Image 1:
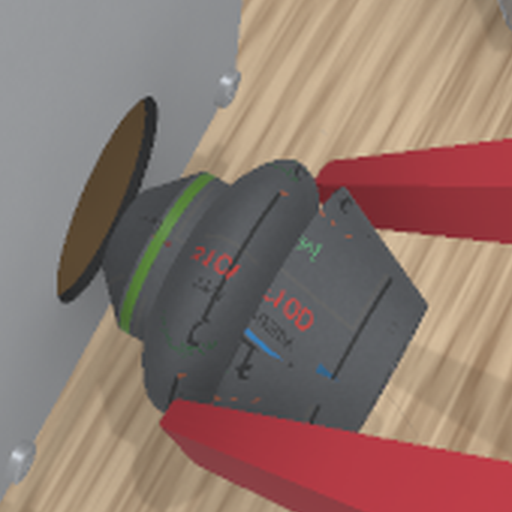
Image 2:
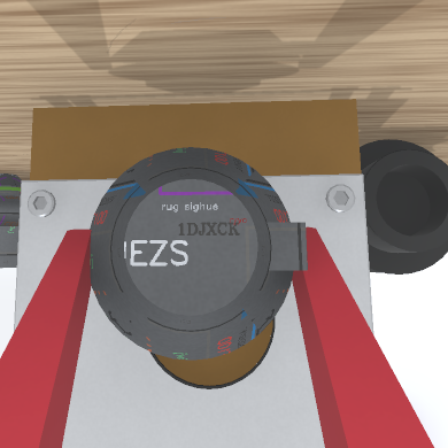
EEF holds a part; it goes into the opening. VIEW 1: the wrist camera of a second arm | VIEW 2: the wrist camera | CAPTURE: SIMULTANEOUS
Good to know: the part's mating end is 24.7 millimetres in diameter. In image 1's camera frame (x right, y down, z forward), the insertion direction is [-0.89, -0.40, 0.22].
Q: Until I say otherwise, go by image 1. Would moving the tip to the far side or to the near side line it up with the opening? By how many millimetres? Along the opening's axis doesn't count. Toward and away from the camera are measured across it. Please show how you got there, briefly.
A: Tip at x=126, y=230, opening at x=108, y=201
Gap along the axis ≈ 0.7 mm
Pushed straight in, it lands at x=122, y=228
Its miss has a component of 23.1 px to the far side
Scale that way ≈ 1.67 px/mm
Offset = 23.1 / 1.67 = 13.8 mm
=> 13.8 mm to the near side
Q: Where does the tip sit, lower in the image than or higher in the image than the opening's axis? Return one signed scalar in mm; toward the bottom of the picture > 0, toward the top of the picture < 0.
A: 2.6
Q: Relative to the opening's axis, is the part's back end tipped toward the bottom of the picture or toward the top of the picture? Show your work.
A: Tip at x=126, y=230
30 mm back along its center line: x=317, y=335
If it were straight, that would be at x=326, y=318
The difference has a component of 19.6 px toward the bottom of the picture
At about 7.45 px/mm, that's 19.6 / 7.45 = 2.6 mm
Its back end leans asin(2.6 / 30) = 5° that way, so its tip points toward the top of the picture
=> down
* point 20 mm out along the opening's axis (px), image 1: x=249, y=262
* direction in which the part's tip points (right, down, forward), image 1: [-0.85, -0.48, 0.24]
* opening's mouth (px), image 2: x=208, y=317
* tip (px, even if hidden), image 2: x=191, y=253
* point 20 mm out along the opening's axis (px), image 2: x=201, y=327
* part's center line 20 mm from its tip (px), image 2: x=191, y=250
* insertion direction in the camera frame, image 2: [0.08, 0.21, 0.97]
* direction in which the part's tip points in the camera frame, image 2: [-0.01, 0.24, 0.97]
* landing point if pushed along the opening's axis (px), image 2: x=191, y=253
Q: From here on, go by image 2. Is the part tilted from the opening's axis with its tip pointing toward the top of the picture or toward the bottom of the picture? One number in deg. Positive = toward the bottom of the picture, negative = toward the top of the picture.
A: 1
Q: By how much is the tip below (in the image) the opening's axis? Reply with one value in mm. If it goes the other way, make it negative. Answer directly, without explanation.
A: -13.6
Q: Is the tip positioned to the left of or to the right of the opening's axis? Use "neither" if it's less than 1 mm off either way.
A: left
